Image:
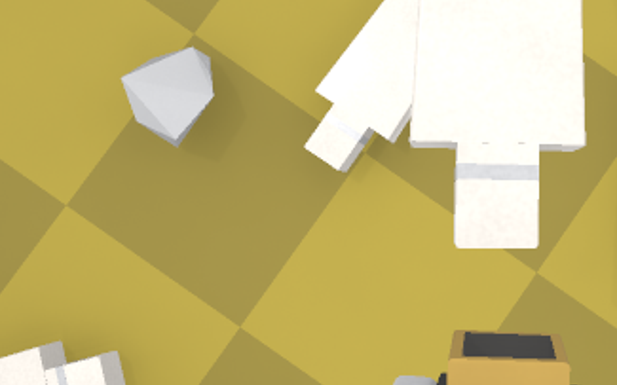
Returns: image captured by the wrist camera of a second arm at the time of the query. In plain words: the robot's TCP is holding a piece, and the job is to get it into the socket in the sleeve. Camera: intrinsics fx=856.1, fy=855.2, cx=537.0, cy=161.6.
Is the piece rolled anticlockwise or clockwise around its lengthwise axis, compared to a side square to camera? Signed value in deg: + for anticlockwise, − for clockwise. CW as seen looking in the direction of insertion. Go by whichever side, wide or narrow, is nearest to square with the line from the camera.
4
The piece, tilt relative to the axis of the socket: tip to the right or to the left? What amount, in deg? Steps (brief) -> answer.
Tip at (494, 246)
30 mm back along its center line: (498, 34)
If it were straight, that would be at (505, 31)
The difference has a component of 7.3 px to the left
At about 7.15 px/mm, that's 7.3 / 7.15 = 1.0 mm
Its back end leans asin(1.0 / 30) = 2° that way, so its tip points to the right
Answer: 2 deg right
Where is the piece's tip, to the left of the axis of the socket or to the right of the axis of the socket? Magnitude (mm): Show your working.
Tip at (494, 246), socket at (508, 345)
Gap along the axis ≈ 12.5 mm
Pushed straight in, it lands at (489, 335)
Its miss has a component of 19.5 px to the left
Scale that way ≈ 7.27 px/mm
Offset = 19.5 / 7.27 = 2.7 mm
Answer: 2.7 mm left
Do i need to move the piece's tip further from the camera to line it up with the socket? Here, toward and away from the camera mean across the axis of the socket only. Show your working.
Tip at (494, 246), socket at (508, 345)
Gap along the axis ≈ 12.5 mm
Pushed straight in, it lands at (489, 335)
Its miss has a component of 8.9 px further from the camera
Scale that way ≈ 1.88 px/mm
Offset = 8.9 / 1.88 = 4.7 mm
Answer: No
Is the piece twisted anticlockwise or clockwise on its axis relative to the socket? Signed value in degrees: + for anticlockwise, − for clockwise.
4
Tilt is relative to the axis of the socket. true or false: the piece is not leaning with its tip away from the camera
true
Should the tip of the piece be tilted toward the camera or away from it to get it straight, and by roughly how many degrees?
Away from the camera, 7°
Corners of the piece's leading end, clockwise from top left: (455, 245), (527, 246), (535, 248), (457, 247)
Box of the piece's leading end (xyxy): [455, 245, 535, 248]
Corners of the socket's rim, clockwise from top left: (464, 332), (550, 335), (556, 359), (461, 355)
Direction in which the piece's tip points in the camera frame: [-0.02, 1.00, -0.06]
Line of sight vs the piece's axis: 88 deg
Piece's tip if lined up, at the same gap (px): (513, 253)
